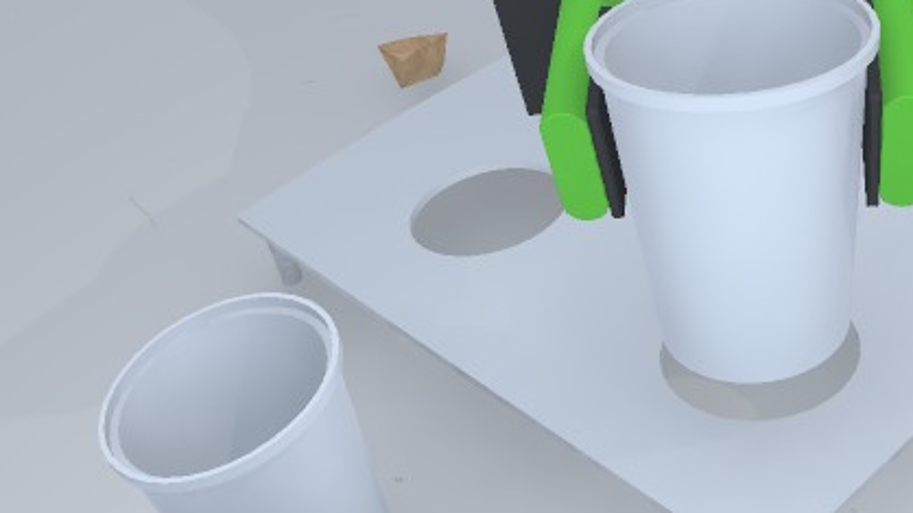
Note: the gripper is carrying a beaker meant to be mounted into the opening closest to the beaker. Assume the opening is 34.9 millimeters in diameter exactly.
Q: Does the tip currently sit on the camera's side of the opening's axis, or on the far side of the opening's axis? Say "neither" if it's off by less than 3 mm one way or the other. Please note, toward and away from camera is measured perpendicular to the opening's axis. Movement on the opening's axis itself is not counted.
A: Camera's side

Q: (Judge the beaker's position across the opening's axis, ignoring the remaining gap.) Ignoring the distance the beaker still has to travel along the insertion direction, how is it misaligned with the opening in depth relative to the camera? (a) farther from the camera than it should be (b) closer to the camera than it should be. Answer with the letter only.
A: b
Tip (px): (755, 318)
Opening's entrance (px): (759, 349)
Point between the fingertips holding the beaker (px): (738, 160)
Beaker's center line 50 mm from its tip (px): (732, 42)
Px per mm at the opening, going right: 5.8

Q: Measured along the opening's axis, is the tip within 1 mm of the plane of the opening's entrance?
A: No
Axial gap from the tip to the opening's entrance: 11.6 mm
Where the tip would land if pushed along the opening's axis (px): (759, 370)
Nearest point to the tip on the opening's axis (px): (755, 297)
